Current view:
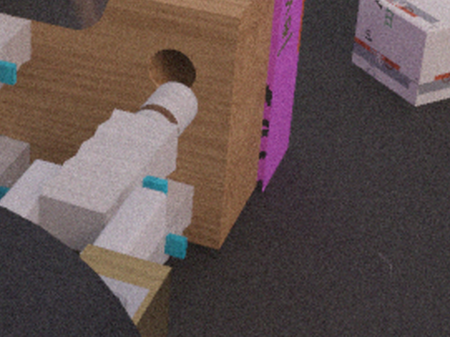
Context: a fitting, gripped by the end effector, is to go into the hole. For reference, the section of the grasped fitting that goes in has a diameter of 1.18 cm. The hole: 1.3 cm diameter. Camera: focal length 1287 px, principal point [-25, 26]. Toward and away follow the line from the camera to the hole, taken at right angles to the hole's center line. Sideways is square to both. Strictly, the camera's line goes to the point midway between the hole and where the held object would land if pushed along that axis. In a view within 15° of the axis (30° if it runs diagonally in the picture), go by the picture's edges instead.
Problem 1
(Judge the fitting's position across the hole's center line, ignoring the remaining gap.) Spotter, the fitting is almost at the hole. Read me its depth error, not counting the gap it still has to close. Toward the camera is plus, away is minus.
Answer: +4 mm
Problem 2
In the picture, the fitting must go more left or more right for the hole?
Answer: More left
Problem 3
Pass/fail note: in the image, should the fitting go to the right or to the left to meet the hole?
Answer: To the left
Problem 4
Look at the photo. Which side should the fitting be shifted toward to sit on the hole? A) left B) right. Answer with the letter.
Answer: A
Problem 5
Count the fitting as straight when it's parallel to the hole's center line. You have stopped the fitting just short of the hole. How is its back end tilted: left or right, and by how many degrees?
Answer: Left, 2.0°
